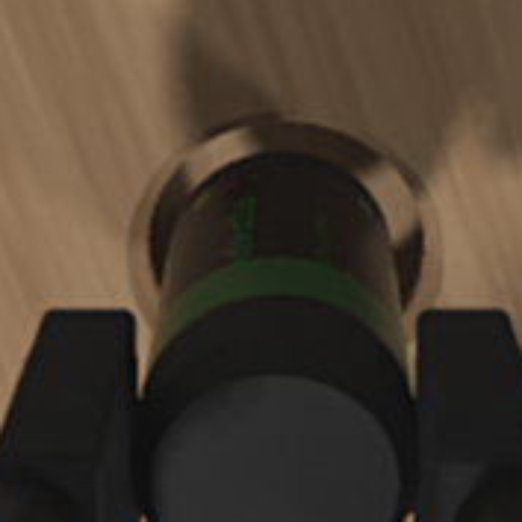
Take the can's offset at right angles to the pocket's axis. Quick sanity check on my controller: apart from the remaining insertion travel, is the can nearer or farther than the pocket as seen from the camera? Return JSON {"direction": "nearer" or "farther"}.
{"direction": "nearer"}
